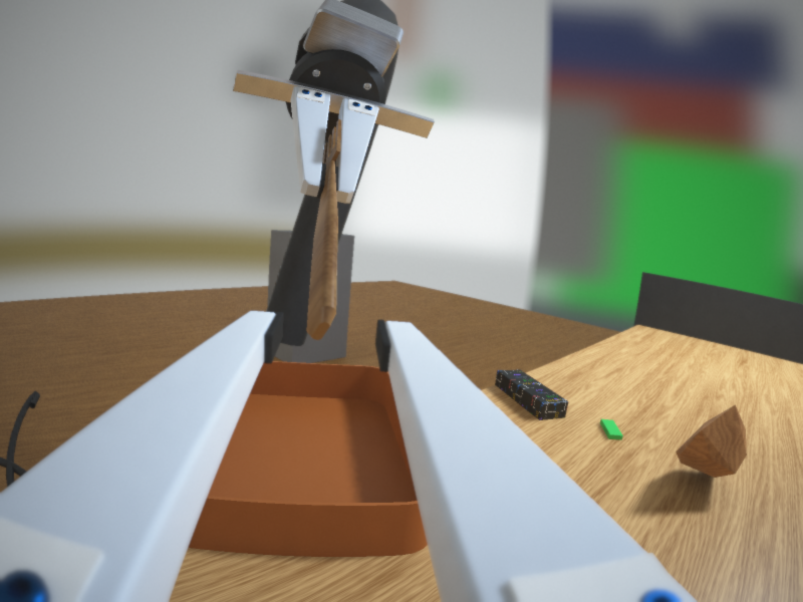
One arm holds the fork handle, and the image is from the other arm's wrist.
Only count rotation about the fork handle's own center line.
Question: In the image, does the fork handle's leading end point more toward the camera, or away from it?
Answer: Toward
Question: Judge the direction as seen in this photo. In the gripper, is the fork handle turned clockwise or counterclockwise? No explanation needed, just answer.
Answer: Clockwise
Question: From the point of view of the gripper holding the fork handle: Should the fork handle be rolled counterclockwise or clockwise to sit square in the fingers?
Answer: Clockwise
